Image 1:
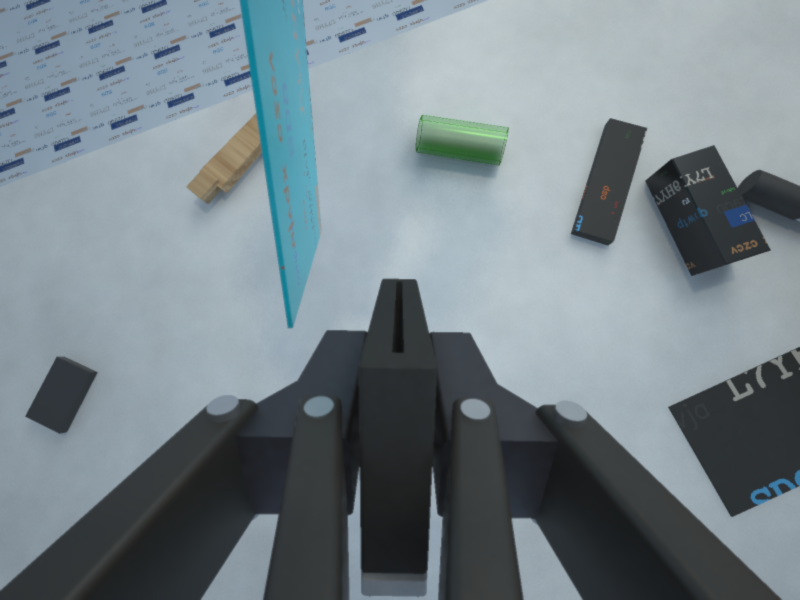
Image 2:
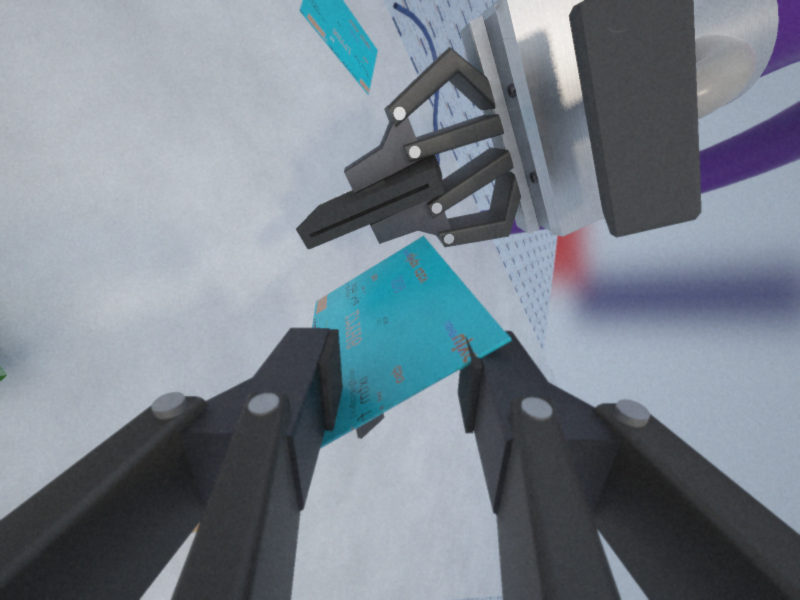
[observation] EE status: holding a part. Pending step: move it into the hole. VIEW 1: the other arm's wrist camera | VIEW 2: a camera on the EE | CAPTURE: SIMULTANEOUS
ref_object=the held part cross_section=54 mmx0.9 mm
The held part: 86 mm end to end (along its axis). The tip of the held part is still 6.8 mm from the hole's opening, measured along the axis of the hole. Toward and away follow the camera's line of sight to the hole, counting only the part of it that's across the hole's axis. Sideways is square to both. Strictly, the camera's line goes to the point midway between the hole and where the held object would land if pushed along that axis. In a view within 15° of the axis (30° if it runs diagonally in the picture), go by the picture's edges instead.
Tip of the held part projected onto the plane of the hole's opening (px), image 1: [310, 295]
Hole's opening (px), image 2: [366, 211]
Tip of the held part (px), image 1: [309, 267]

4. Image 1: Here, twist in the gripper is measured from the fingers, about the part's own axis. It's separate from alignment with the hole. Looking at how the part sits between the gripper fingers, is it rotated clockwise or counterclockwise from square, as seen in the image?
Counterclockwise

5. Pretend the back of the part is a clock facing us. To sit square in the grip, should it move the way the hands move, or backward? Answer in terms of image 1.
It should move the way the hands move, 31°.

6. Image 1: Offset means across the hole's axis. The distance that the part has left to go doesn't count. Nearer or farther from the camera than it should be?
farther
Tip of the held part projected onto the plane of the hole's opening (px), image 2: [371, 262]

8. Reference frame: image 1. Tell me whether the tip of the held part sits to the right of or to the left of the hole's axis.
Left
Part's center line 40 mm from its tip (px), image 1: [288, 66]

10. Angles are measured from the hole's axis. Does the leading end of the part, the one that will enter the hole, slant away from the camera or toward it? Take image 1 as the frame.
away

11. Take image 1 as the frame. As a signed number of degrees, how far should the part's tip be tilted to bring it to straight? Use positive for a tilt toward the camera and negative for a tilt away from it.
+14°
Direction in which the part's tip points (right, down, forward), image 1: [-0.02, 0.88, 0.47]

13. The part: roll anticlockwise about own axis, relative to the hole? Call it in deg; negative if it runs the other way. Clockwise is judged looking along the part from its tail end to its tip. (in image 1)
6

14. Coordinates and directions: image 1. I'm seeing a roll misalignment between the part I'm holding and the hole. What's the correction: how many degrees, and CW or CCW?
6° CW
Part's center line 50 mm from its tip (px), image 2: [381, 324]
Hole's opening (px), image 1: [398, 305]
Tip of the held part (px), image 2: [369, 269]
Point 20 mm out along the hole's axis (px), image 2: [357, 228]
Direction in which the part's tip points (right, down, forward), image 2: [-0.15, -0.40, 0.90]

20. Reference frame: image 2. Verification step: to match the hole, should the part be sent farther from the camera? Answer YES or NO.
NO

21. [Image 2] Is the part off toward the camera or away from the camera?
away from the camera
